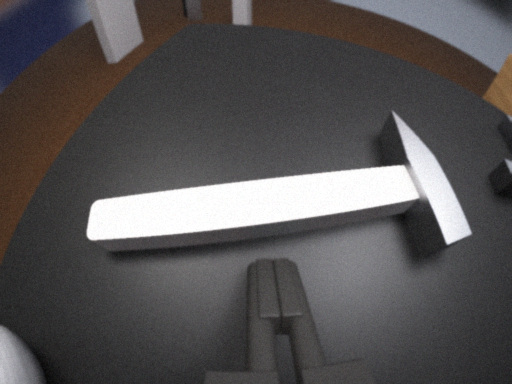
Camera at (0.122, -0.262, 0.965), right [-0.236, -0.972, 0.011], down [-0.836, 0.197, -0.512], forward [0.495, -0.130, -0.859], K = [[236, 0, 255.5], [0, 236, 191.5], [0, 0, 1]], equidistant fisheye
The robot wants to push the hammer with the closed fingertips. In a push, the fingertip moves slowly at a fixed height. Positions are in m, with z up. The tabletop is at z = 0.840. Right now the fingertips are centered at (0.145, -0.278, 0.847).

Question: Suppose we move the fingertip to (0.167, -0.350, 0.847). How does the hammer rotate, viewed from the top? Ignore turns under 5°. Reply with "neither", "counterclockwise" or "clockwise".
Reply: clockwise

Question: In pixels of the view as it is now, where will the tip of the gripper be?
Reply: (372, 201)

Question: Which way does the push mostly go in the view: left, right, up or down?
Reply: right

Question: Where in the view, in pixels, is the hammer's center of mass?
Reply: (409, 191)
